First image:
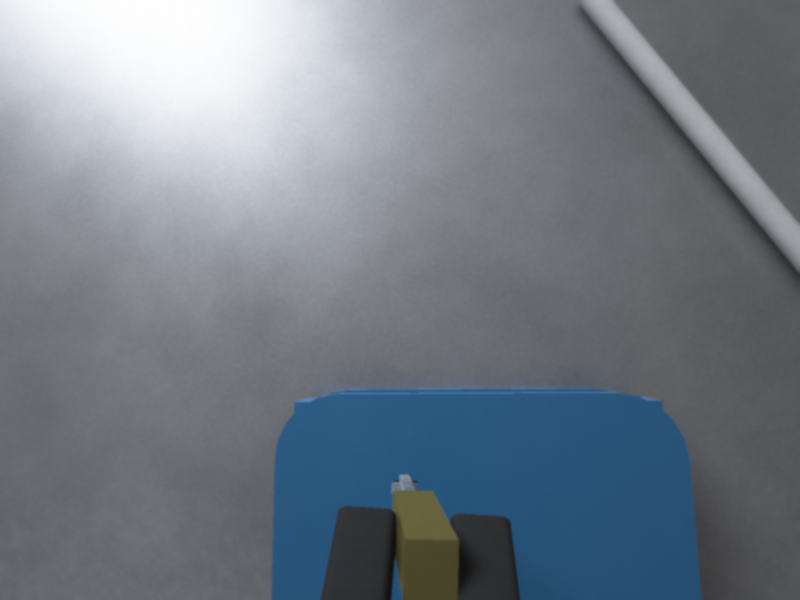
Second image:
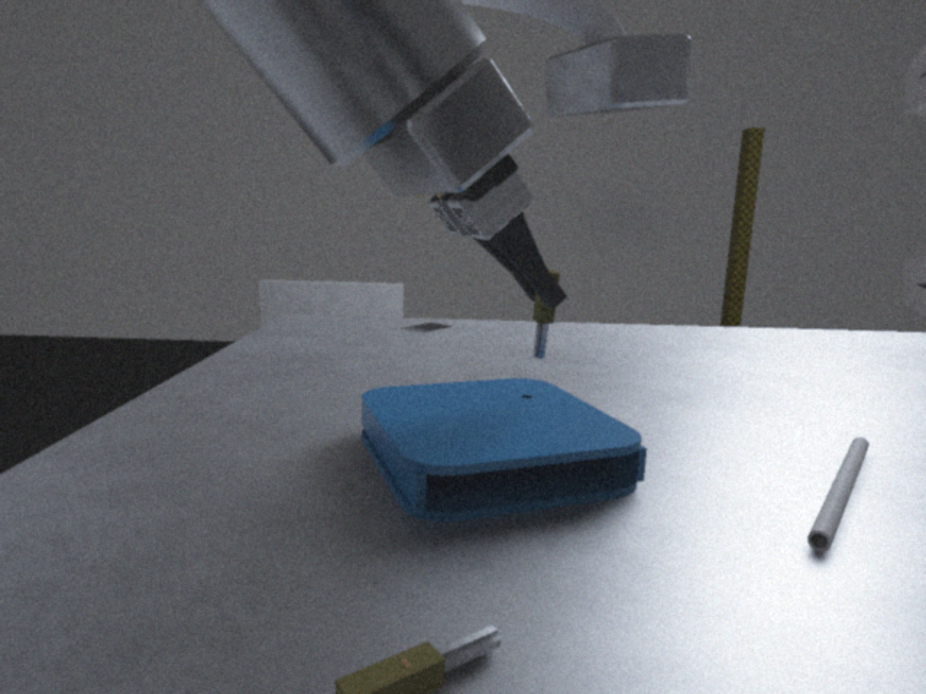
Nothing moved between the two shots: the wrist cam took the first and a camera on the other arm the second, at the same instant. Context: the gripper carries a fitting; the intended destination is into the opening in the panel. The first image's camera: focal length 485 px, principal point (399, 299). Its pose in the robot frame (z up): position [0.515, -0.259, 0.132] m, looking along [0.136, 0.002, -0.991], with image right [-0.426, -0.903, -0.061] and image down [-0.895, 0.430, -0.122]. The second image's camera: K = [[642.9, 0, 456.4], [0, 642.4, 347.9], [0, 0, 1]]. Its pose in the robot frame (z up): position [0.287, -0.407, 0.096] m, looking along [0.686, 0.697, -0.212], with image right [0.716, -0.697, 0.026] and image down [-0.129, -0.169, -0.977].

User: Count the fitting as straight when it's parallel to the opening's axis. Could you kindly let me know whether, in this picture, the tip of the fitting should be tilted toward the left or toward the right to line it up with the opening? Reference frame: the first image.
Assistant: The tip should be tilted toward the right.
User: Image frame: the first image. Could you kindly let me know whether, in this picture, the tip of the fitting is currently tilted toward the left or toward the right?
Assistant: The tip is tilted toward the left.
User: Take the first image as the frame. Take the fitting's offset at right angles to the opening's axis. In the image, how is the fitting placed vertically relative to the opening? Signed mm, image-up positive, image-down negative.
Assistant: +4 mm
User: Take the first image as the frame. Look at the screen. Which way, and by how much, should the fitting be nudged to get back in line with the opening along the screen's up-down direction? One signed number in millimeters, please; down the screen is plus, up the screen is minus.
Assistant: +4 mm
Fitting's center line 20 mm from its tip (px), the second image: (544, 311)
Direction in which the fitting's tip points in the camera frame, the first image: [-0.08, 0.12, 0.99]
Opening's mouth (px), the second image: (526, 396)
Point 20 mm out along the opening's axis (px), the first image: (399, 514)
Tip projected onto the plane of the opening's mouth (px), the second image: (536, 396)
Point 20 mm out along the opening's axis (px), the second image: (529, 350)
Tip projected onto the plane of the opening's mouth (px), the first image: (407, 466)
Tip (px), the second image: (538, 357)
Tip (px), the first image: (403, 486)
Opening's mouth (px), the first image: (405, 486)
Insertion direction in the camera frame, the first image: [0.06, 0.12, 0.99]
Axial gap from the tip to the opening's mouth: 17 mm
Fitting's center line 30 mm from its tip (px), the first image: (423, 547)
